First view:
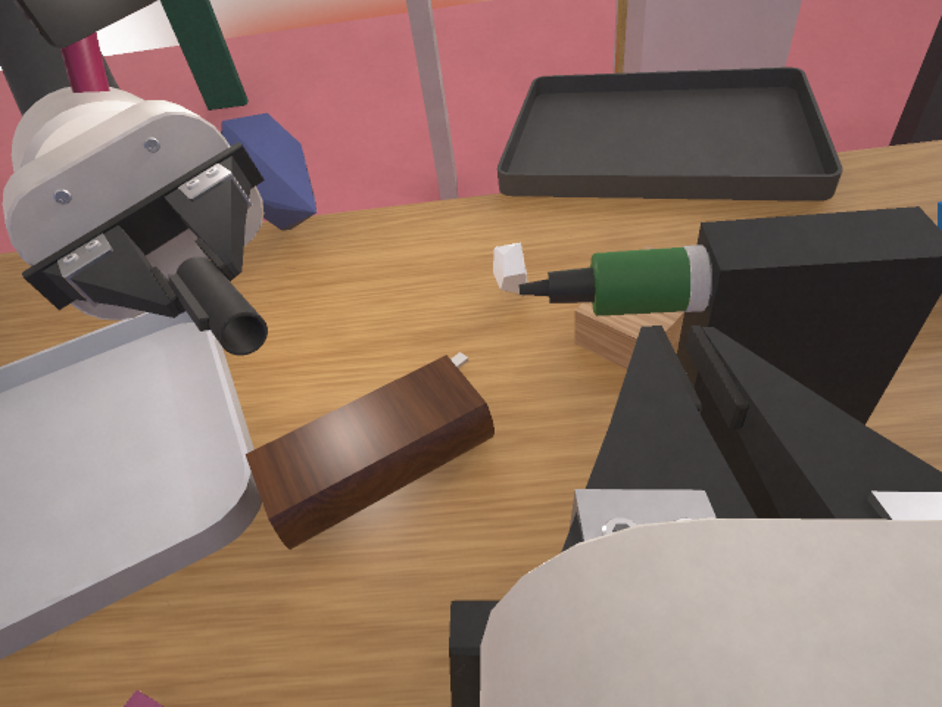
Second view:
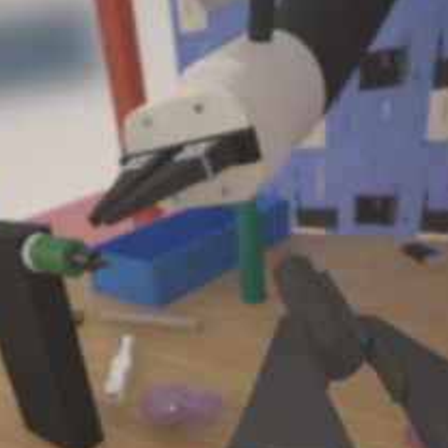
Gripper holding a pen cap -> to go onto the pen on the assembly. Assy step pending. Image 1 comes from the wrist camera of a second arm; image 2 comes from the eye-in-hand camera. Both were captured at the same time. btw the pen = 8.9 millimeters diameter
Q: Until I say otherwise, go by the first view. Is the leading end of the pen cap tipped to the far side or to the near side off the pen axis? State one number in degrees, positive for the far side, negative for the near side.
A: -45
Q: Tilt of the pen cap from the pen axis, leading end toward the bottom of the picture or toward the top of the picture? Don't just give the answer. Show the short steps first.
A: Leading end at [244, 334]
30 mm back along its center line: [210, 292]
If it were straight, that would be at [135, 340]
The difference has a component of 44.6 px toward the top of the picture
At about 3.66 px/mm, that's 44.6 / 3.66 = 12.2 mm
Its rear end leans asin(12.2 / 30) = 24° that way, so its leading end points toward the bottom of the picture
So: Down
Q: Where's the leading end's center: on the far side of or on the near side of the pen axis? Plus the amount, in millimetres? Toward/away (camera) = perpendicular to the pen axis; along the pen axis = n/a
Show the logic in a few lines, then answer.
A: The first view: leading end at [244, 334], pen at [519, 289]
The second view: leading end at [292, 273], pen at [107, 264]
Let g be the gap along the axis, d the offset away from the first view's camera, and s the offset downward in the first view
s ≈ 7.3 mm
In the first view it looks 70.0 mm out along the axis: 1.0 g - 0.03 d = 70.0
In the second view it looks -6.3 mm across the axis (down is positive): 0.92 d + 0.39 s = -6.3
Solving: g = 69.7 mm, d = -9.9 mm
So: 9.9 mm to the near side
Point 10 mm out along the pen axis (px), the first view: [480, 292]
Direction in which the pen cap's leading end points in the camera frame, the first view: [0.59, 0.43, -0.68]
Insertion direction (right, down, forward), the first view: [0.99, -0.05, -0.12]
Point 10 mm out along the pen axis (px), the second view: [126, 267]
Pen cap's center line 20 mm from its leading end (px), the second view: [309, 306]
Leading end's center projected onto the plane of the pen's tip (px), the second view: [129, 251]
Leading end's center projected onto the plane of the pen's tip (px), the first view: [519, 319]
